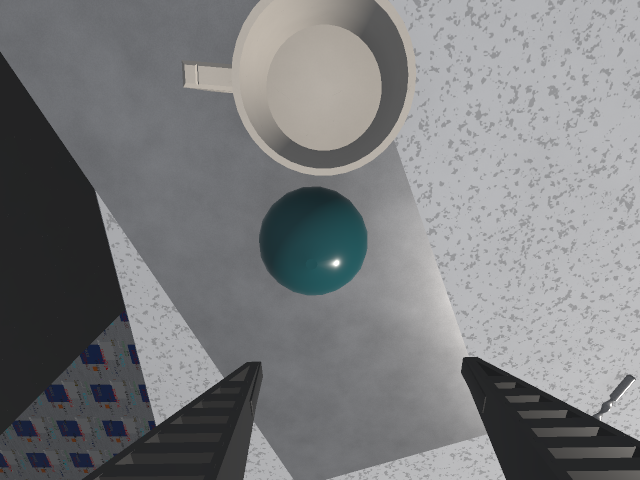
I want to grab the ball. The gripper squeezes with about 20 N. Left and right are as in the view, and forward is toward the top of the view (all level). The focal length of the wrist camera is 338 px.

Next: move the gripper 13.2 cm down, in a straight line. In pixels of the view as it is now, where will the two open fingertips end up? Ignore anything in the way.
[294, 235] and [391, 232]

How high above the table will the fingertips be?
2.3 cm

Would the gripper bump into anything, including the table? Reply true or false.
true
